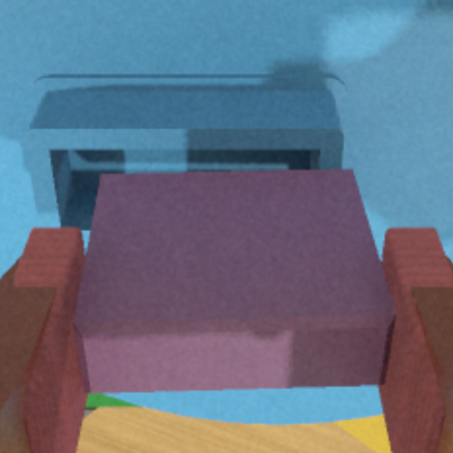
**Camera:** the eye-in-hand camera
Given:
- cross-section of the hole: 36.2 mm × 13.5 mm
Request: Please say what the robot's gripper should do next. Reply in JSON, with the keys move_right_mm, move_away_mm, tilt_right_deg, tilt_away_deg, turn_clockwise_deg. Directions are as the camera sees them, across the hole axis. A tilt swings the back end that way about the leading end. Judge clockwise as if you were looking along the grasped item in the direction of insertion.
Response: {"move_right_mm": -5.8, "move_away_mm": -0.6, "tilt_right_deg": -2, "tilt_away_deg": -1, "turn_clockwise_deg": 0}
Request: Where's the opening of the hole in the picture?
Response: (186, 191)
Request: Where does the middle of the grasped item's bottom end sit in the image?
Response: (227, 200)
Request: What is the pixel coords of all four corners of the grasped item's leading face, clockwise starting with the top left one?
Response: (109, 175), (343, 171), (338, 223), (115, 228)
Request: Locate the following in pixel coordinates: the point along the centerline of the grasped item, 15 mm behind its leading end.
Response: (231, 271)
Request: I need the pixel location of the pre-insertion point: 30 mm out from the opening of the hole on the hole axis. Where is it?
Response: (171, 347)
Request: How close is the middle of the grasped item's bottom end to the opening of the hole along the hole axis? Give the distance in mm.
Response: 0.8 mm
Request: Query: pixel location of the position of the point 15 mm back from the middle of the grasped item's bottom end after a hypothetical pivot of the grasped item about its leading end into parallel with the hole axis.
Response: (226, 269)
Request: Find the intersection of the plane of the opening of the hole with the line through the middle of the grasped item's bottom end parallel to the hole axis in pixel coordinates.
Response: (227, 196)
